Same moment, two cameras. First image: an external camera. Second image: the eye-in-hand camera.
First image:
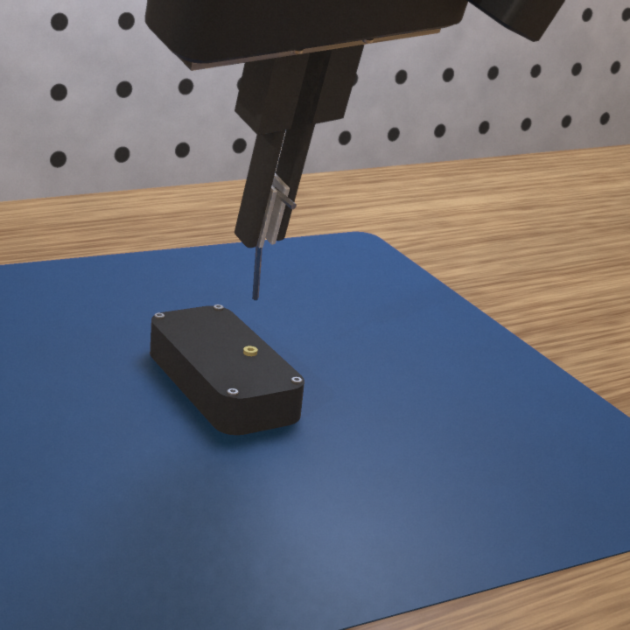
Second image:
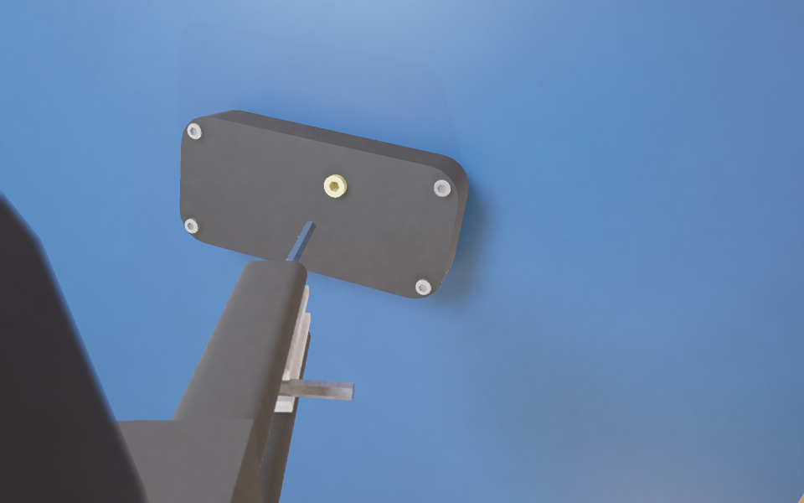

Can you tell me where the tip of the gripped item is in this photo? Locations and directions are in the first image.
(255, 298)
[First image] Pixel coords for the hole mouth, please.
(250, 349)
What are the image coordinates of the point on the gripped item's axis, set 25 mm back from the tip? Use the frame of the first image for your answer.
(258, 254)
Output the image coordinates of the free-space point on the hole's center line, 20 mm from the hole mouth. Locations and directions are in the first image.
(253, 311)
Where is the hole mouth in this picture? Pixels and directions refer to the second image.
(334, 186)
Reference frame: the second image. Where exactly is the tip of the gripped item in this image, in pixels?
(310, 225)
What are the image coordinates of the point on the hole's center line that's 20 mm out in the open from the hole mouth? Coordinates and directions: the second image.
(307, 202)
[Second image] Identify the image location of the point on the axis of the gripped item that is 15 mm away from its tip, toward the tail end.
(296, 252)
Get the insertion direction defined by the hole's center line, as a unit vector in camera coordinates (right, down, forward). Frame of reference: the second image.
[0.27, -0.32, 0.91]
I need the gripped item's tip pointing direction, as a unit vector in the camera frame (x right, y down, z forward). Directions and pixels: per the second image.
[0.10, -0.47, 0.88]
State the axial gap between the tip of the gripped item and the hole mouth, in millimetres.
29.3 mm
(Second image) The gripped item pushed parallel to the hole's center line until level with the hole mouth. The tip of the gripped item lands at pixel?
(348, 198)
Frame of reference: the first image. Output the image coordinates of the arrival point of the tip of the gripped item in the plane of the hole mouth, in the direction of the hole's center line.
(250, 354)
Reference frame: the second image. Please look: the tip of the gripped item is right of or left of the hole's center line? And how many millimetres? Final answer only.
right, 4.7 mm
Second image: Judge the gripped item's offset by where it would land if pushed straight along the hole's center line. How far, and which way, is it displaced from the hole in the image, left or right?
4.7 mm right
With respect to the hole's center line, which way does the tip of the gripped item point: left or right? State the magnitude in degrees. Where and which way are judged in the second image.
left, 9.6 degrees
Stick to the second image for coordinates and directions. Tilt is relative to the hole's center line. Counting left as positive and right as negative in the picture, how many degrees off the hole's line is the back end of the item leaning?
-9.6°
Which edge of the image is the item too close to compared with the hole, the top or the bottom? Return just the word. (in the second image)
bottom
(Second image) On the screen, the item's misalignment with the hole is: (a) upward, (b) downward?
(b) downward
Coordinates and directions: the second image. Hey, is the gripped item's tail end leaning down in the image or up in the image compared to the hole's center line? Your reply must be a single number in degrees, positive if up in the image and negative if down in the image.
-8.7
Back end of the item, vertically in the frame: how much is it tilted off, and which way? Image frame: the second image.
8.7°, down
